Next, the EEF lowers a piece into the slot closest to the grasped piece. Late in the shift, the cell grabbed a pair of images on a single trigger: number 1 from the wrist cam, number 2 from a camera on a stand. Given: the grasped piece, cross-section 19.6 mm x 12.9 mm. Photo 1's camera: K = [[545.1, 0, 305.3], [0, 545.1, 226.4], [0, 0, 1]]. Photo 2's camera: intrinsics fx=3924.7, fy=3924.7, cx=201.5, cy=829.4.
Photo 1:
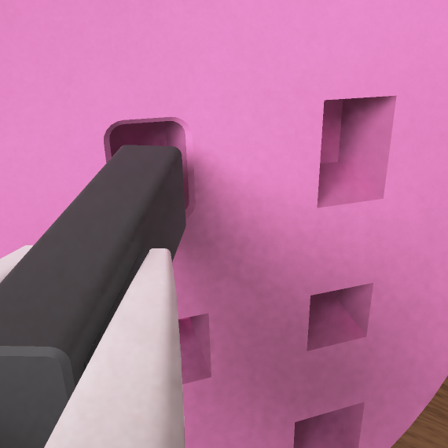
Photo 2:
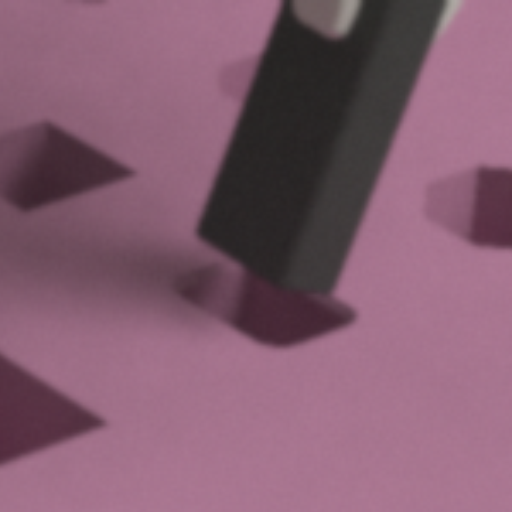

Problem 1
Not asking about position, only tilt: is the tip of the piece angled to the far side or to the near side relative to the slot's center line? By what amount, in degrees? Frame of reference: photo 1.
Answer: 8 degrees to the far side
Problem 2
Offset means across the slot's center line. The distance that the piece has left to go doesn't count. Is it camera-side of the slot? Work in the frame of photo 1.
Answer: No.
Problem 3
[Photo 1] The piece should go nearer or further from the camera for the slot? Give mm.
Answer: Nearer, 1.2 mm.
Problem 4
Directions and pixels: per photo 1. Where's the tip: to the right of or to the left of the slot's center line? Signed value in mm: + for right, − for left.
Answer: -0.8
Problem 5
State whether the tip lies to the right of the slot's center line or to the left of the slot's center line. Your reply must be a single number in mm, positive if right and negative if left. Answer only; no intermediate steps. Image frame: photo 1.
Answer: -0.8
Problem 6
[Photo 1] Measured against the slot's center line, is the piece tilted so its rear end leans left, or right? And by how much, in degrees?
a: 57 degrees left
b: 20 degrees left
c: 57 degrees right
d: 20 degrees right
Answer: b
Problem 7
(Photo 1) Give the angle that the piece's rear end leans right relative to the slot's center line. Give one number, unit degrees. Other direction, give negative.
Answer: -20
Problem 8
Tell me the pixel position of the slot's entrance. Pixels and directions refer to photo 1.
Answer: [152, 174]
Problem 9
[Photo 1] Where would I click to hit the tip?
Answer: [154, 188]
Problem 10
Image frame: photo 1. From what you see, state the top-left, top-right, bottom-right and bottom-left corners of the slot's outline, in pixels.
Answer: [108, 127], [185, 121], [190, 215], [120, 224]
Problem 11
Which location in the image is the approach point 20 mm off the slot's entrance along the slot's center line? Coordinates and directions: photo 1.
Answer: [169, 213]
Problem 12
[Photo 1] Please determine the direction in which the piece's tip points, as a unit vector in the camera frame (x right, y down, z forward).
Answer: [-0.03, -0.44, 0.90]
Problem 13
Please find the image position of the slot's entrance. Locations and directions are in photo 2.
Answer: [264, 300]
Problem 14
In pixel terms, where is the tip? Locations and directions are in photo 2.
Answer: [262, 265]
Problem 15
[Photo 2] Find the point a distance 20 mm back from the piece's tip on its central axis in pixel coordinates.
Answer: [313, 135]
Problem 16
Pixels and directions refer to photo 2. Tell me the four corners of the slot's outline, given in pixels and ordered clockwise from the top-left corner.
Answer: [170, 284], [253, 255], [358, 316], [275, 348]
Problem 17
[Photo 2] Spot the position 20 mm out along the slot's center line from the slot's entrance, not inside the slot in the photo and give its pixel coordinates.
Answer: [274, 173]
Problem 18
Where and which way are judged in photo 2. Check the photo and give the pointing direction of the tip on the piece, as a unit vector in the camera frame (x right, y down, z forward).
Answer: [-0.35, 0.86, 0.36]
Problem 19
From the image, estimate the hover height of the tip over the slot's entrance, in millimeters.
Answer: 4.8
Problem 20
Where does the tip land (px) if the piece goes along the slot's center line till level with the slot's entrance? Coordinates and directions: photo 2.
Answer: [260, 295]
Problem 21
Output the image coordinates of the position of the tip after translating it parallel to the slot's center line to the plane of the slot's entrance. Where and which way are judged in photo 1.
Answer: [150, 180]
